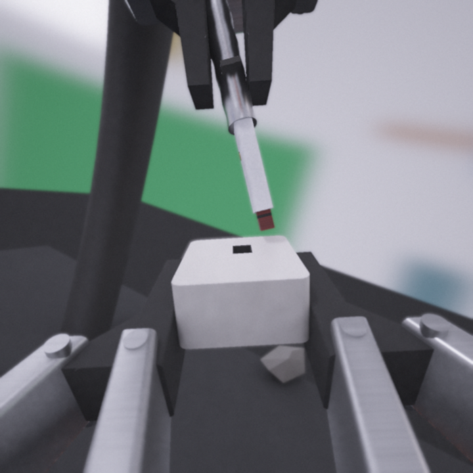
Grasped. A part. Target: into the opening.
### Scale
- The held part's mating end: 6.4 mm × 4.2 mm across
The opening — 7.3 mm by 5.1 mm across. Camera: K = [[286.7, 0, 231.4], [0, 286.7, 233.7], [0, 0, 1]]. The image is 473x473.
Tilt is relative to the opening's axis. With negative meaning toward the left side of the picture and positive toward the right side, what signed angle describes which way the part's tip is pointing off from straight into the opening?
+11°
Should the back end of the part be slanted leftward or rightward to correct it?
It should be slanted rightward.
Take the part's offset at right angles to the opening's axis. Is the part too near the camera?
No
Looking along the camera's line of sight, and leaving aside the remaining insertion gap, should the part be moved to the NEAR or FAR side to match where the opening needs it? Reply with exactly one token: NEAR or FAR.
NEAR
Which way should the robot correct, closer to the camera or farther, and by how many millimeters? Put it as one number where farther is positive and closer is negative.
-7.7 mm
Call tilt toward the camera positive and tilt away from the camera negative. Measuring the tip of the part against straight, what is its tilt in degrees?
+13°
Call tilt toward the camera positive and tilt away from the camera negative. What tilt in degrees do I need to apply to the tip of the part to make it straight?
-13°
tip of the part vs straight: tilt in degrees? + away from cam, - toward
-13°
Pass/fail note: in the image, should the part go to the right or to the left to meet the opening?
To the left
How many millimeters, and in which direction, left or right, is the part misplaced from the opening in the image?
7.8 mm, right
